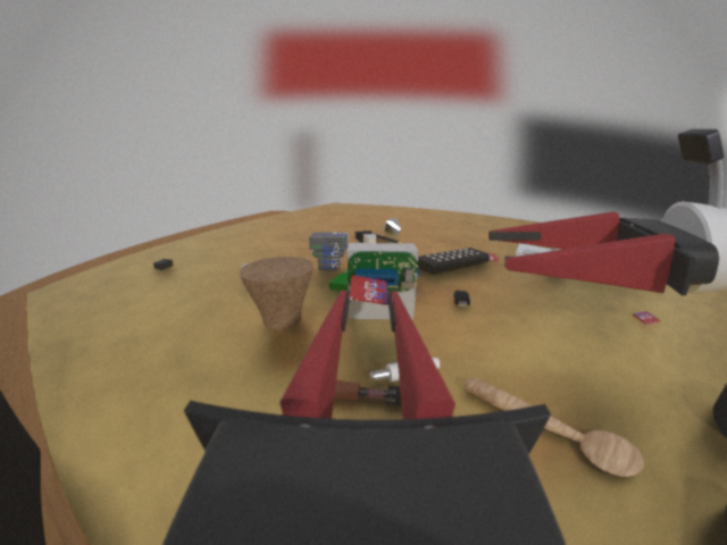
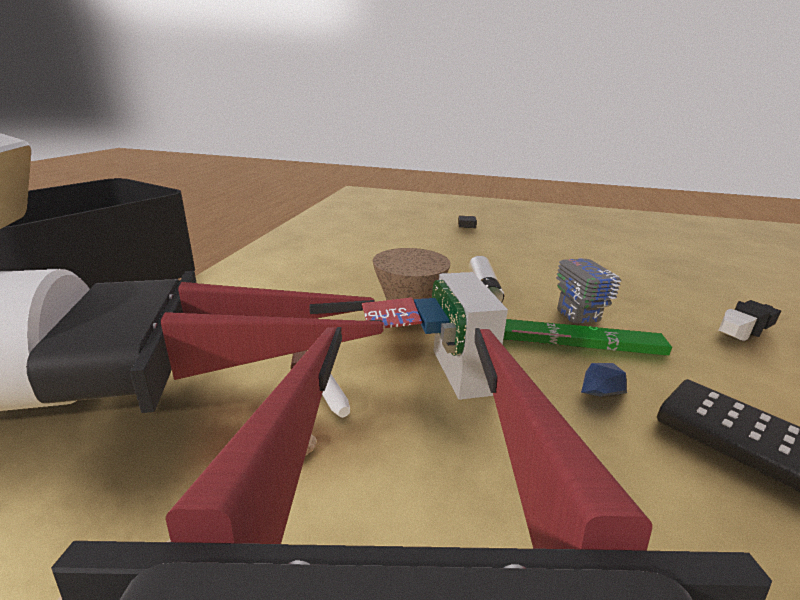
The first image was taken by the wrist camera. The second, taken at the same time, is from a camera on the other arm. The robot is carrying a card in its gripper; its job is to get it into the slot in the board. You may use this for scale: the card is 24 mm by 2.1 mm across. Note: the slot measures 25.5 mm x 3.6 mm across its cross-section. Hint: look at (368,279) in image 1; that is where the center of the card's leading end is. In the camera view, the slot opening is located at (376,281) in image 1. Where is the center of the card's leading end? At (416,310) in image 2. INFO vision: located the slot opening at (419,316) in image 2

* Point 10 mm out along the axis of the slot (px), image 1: (377,286)
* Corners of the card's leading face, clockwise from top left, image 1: (352,275), (385,281), (385,283), (351,278)
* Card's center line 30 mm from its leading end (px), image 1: (368,299)
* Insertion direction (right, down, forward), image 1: [0.02, -0.34, 0.94]
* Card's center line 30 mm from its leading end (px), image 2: (368,315)
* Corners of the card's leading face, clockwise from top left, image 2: (412,297), (421,320), (421,323), (412,300)
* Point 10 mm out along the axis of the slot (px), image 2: (403,317)
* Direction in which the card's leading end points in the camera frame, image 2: [0.98, -0.11, 0.18]
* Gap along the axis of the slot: 0.3 mm
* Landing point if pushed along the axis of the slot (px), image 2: (417,310)
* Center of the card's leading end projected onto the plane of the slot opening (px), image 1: (368,279)

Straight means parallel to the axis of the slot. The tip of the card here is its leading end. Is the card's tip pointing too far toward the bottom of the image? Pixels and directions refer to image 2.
No

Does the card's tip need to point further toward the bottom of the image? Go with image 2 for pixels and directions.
Yes

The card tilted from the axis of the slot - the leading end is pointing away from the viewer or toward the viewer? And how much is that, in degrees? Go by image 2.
Toward, 1°

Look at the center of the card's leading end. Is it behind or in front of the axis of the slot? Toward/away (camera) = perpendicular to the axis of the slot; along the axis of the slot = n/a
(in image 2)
Behind

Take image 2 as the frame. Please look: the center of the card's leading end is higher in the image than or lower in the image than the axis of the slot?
Higher

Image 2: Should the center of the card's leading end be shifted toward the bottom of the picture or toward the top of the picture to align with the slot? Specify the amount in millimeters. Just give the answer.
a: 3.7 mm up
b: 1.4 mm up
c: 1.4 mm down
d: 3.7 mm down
d

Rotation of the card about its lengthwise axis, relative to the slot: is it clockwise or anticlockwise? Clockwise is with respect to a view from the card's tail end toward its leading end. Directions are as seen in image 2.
Clockwise

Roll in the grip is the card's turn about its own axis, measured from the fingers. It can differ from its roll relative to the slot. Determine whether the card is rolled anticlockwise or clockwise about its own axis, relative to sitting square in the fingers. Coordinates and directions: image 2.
Clockwise

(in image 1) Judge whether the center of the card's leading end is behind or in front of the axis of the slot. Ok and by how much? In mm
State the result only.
In front, 1.4 mm

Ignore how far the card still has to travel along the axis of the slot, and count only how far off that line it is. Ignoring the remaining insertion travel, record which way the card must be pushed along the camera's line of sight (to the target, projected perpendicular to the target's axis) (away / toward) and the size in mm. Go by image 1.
Away, 1.4 mm
